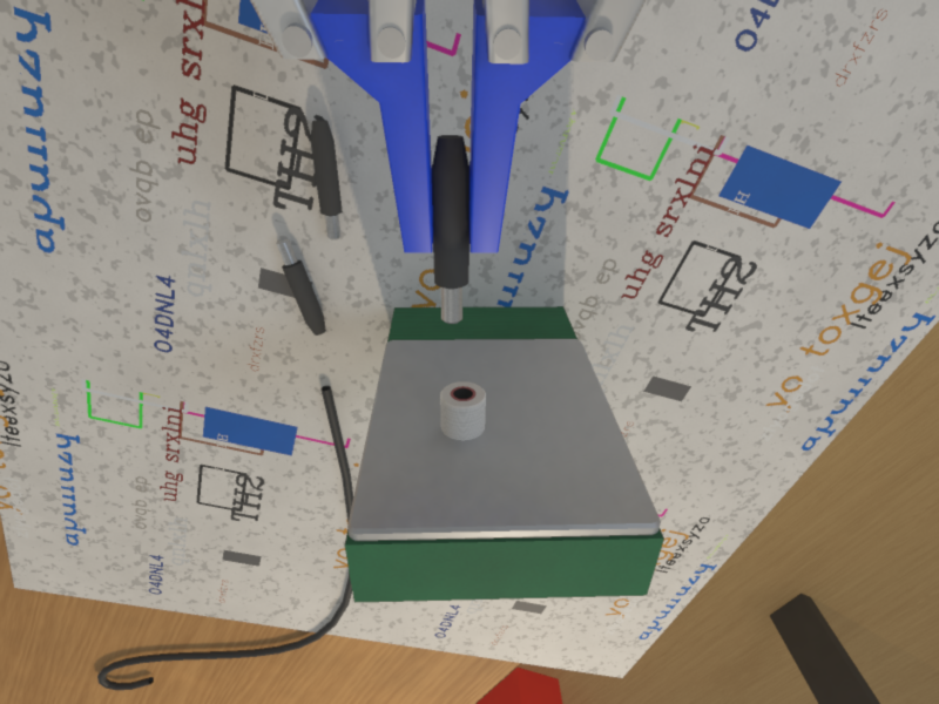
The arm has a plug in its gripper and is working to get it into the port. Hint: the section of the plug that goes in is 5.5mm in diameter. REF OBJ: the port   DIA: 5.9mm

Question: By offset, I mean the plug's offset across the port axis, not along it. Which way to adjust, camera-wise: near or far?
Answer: Far.
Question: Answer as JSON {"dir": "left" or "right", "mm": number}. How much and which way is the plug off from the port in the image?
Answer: {"dir": "left", "mm": 3}
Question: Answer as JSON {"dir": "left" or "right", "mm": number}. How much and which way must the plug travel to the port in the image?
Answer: {"dir": "right", "mm": 3}
